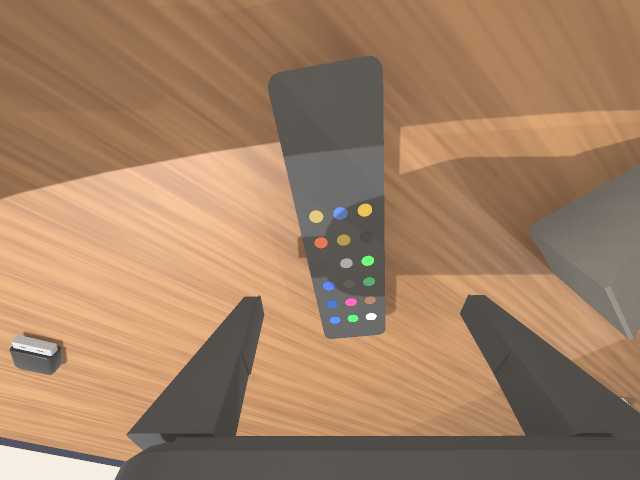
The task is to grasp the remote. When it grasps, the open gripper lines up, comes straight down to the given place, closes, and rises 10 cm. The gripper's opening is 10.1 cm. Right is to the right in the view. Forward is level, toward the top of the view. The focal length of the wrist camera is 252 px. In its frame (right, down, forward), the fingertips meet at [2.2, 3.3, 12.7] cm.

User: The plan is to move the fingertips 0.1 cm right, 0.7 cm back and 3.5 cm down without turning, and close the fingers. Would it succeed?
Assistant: Yes.

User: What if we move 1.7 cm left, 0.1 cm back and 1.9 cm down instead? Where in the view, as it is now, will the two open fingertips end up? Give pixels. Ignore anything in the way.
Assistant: [239, 280] and [416, 279]

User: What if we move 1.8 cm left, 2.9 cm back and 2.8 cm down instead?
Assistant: [249, 302] and [403, 301]

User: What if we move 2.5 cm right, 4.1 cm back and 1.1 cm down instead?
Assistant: [313, 336] and [473, 335]
